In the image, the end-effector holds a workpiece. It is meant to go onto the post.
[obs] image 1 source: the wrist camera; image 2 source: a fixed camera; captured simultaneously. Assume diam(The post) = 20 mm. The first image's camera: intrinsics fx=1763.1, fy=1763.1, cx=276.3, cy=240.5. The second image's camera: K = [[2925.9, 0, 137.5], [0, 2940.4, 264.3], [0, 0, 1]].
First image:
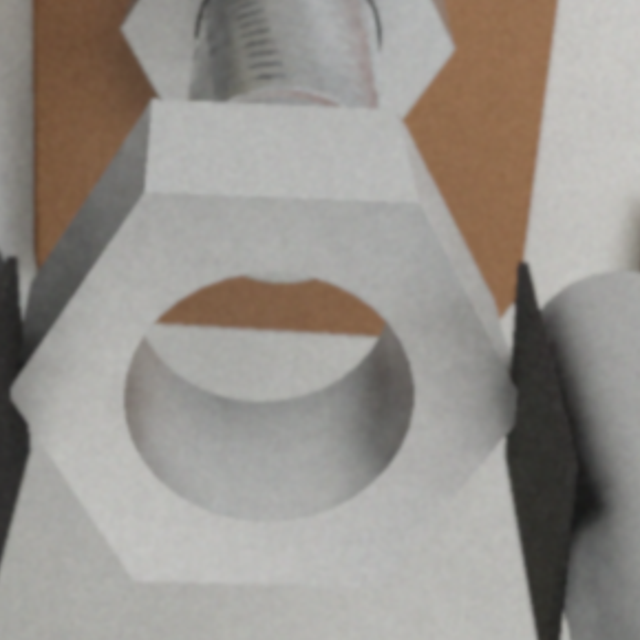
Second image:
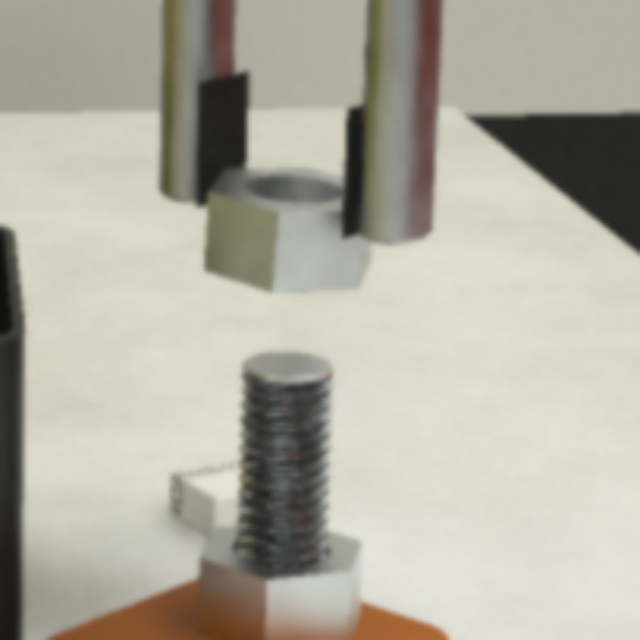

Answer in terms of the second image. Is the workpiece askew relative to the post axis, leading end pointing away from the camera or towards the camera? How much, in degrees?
2° away

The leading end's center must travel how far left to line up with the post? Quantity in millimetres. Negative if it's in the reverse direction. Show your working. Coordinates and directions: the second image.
Leading end at (287, 268), post at (287, 363)
Gap along the axis ≈ 20.1 mm
Pushed straight on, it lands at (284, 362)
Its miss has a component of 3.3 px left
Scale that way ≈ 4.82 px/mm
Offset = 3.3 / 4.82 = 0.7 mm
Answer: -0.7

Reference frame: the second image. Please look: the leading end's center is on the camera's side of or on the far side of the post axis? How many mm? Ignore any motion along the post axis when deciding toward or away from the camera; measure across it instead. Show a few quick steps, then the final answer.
The second image: leading end at (287, 268), post at (287, 363)
The first image: leading end at (263, 290), post at (282, 190)
Let g be the gap along the axis, d the offset away from the second image's camera, and s the offset to the right in the second image
s ≈ -0.7 mm
In the second image it looks 19.5 mm out along the axis: 0.96 g + 0.29 d = 19.5
In the first image it looks 8.0 mm out along the axis: 0.42 g - 0.72 d - 0.55 s = 8.0
Solving: g = 20.0 mm, d = 1.1 mm
Answer: 1.1 mm to the far side
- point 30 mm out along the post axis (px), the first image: (275, 357)
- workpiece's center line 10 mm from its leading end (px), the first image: (266, 352)
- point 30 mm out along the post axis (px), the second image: (292, 223)
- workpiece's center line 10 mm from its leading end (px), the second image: (291, 222)
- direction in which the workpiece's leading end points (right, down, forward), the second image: [-0.06, 0.95, 0.29]
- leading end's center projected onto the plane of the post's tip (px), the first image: (269, 186)
